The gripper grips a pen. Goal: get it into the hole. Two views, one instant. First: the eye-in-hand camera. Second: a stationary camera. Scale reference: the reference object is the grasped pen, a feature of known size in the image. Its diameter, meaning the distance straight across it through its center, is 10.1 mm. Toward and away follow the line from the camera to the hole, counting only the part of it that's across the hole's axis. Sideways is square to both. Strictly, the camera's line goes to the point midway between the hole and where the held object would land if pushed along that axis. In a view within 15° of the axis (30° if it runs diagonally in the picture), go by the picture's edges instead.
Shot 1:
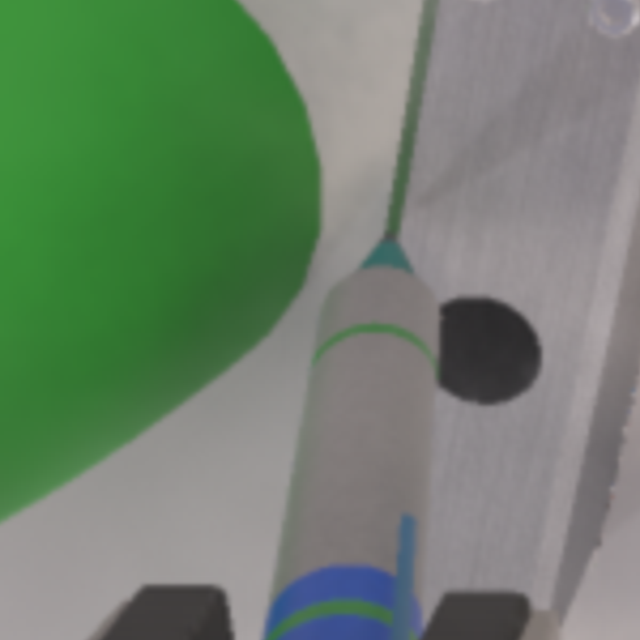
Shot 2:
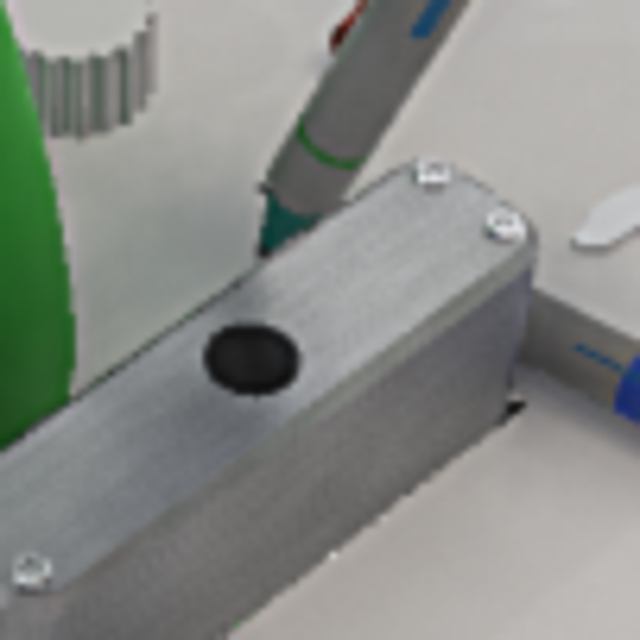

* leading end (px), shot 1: [390, 236]
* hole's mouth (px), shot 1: [480, 350]
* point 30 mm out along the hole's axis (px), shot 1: [373, 525]
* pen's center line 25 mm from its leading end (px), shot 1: [375, 360]
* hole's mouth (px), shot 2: [252, 359]
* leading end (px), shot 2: [259, 257]
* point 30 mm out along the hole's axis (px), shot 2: [271, 193]
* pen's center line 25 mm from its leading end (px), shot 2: [328, 147]
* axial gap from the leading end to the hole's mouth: 2.2 mm
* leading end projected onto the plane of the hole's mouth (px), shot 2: [257, 269]
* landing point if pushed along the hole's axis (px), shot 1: [397, 226]

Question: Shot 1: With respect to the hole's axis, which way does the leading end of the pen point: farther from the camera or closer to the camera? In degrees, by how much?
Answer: 10.4° farther

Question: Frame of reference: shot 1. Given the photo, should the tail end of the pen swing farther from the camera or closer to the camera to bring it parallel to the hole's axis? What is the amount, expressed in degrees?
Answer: 10.4° farther

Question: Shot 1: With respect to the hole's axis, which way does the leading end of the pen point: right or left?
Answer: left

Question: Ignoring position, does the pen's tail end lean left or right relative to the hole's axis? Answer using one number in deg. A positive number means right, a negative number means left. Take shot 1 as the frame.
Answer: 13.2

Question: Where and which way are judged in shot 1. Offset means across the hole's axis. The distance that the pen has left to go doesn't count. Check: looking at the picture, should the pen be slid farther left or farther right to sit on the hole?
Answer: Farther right

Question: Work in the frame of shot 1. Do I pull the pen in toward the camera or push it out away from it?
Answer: Push it out away from the camera, 7.0 mm.

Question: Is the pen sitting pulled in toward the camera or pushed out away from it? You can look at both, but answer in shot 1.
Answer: Pulled in toward the camera, 7.0 mm.
